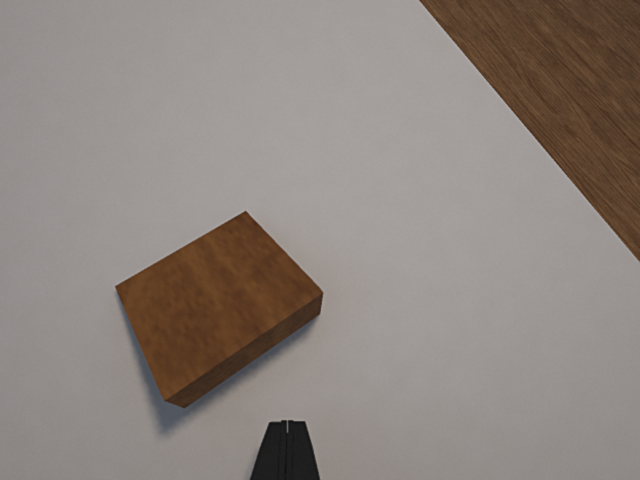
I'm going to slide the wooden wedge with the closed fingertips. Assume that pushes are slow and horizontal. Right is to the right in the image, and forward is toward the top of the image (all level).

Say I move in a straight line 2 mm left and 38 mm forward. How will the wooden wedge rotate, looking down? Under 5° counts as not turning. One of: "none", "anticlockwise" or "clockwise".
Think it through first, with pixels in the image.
The push goes from (287, 428) to (284, 303).
In the image, it goes mostly up.
The center of mass is at (224, 309). Projected to the push's height, it's at (221, 302).
The push's line passes right of the center of mass.
Pushing up, right of the center of mass, turns it counterclockwise.
Answer: anticlockwise

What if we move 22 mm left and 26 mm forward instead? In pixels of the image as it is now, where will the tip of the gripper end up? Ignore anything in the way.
(221, 340)
